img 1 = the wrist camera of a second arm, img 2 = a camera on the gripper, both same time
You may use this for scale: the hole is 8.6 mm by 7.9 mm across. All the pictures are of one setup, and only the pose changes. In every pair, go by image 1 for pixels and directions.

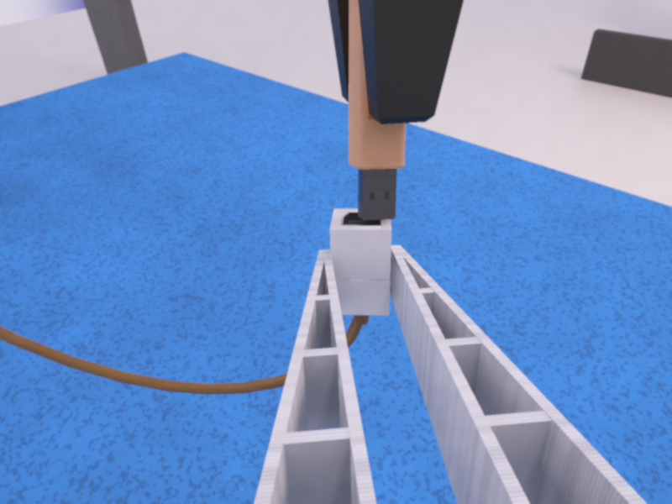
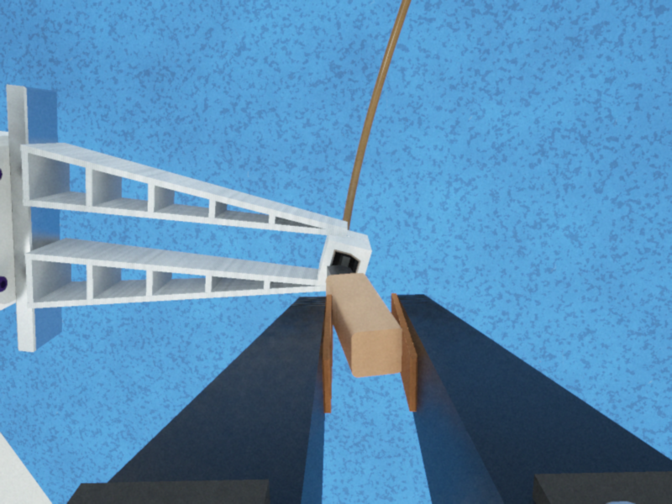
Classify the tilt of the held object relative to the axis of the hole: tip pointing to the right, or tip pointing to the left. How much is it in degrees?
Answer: left, 1 deg
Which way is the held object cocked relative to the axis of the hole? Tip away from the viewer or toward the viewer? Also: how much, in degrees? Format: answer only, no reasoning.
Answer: toward, 10 deg
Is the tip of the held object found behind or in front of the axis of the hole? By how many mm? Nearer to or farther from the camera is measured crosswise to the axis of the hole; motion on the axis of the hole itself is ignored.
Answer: in front, 0.9 mm
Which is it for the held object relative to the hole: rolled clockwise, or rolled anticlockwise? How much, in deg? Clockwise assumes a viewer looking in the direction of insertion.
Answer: anticlockwise, 16 deg
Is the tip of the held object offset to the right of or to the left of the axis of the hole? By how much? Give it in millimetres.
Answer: right, 3.3 mm
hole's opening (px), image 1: (361, 218)
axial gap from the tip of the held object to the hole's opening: 0.9 mm

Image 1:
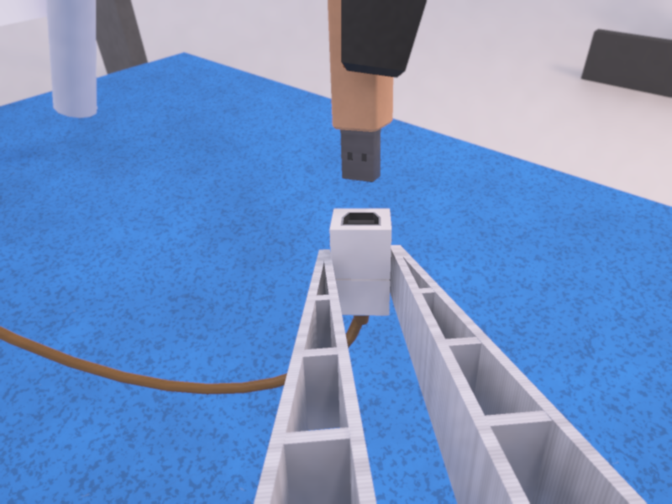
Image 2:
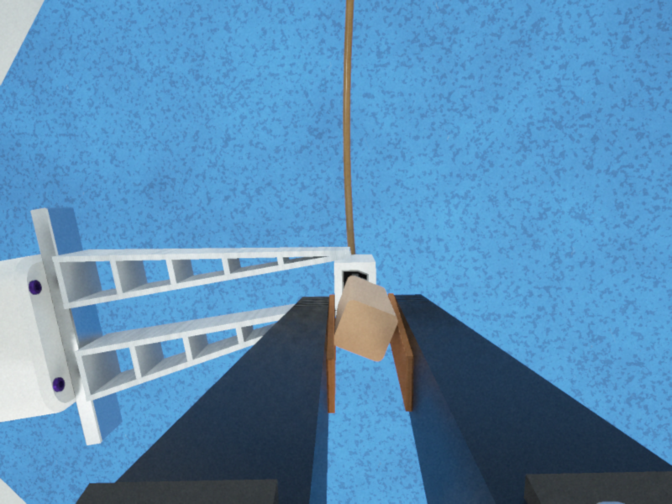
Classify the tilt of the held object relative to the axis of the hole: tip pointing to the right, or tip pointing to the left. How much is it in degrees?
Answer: right, 1 deg
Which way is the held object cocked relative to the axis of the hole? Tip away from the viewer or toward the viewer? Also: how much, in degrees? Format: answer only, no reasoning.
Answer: away, 1 deg
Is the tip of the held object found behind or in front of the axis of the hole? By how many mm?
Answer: behind, 1.4 mm
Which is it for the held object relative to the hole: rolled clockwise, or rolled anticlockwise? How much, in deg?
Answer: clockwise, 22 deg
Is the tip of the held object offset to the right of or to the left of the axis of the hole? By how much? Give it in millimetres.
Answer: right, 0.6 mm
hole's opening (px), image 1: (361, 218)
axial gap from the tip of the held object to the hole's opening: 10.3 mm

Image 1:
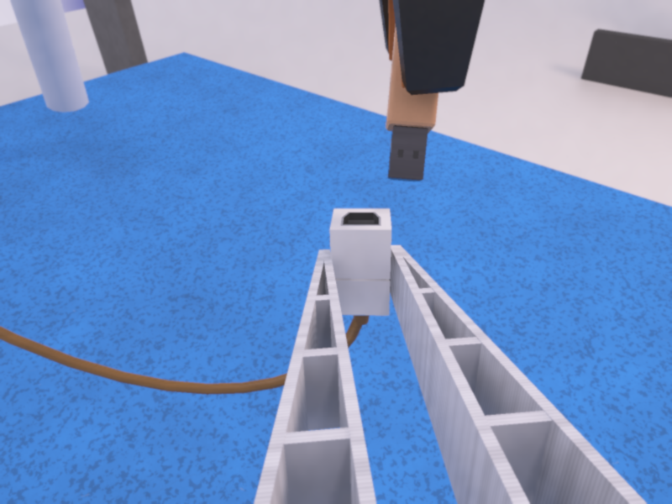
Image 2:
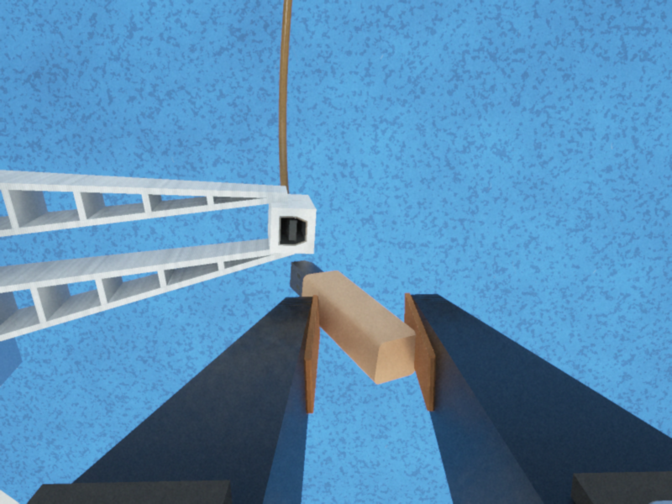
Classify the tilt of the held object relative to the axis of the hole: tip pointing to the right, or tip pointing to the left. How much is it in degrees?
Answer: left, 4 deg
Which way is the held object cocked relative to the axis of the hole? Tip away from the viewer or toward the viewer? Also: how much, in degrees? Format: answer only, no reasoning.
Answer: toward, 21 deg
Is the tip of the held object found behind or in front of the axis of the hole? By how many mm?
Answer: behind, 2.4 mm
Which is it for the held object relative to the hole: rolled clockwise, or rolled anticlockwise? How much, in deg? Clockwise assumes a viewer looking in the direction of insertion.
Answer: 0 deg
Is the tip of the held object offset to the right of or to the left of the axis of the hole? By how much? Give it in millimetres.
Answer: right, 10.2 mm
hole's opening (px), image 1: (361, 218)
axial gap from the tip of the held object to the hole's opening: 9.2 mm

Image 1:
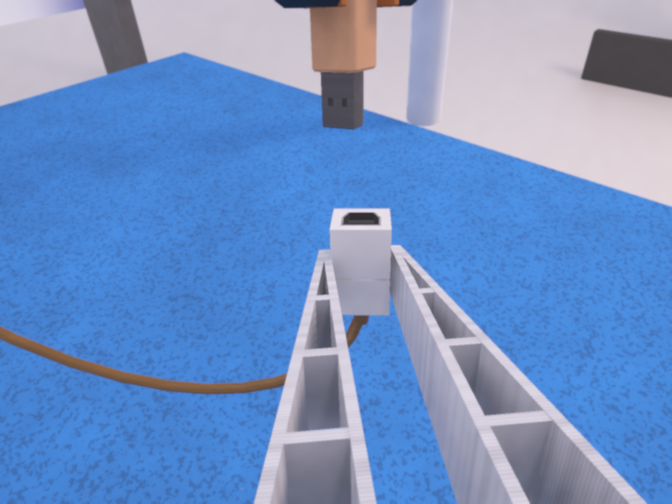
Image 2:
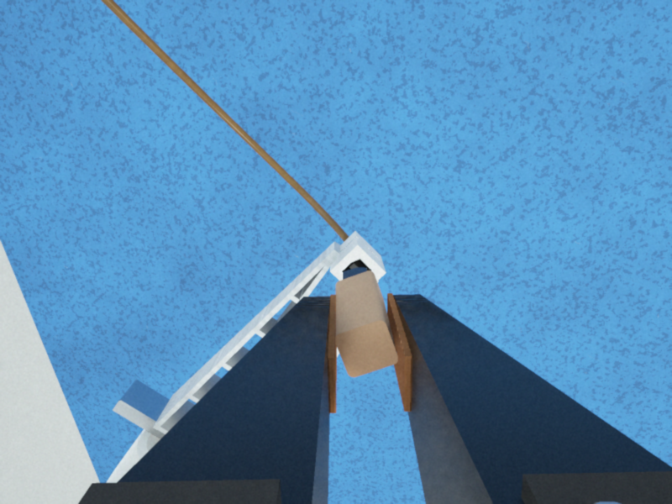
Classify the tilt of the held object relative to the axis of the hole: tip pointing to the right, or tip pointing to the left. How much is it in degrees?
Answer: 0 deg
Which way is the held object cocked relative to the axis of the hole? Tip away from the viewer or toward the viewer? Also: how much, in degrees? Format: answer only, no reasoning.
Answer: 0 deg
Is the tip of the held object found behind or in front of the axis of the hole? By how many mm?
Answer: behind, 2.5 mm
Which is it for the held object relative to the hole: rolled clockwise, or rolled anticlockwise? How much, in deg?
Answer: clockwise, 25 deg
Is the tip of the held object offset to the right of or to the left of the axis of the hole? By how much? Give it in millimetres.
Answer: left, 3.5 mm
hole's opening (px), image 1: (361, 218)
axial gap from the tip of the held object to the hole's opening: 22.1 mm

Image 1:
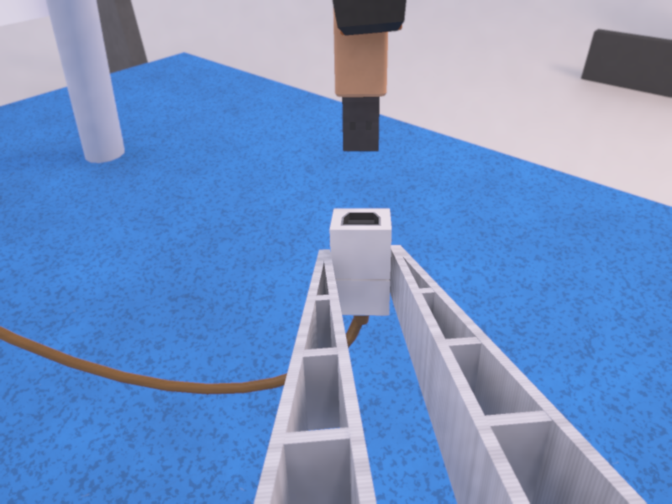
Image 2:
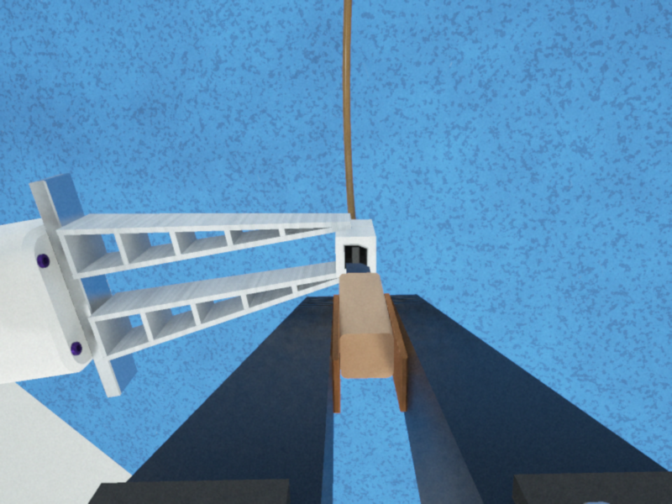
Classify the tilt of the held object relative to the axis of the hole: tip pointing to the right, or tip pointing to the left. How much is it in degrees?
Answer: 0 deg
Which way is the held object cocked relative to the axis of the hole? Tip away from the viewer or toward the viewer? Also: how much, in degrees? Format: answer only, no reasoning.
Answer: 0 deg
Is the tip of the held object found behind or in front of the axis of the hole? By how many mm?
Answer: 0.0 mm
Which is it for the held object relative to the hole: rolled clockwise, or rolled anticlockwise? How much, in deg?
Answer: 0 deg
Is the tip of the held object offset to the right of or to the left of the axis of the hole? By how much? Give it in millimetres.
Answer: 0.0 mm
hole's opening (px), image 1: (361, 218)
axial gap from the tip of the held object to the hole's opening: 17.5 mm
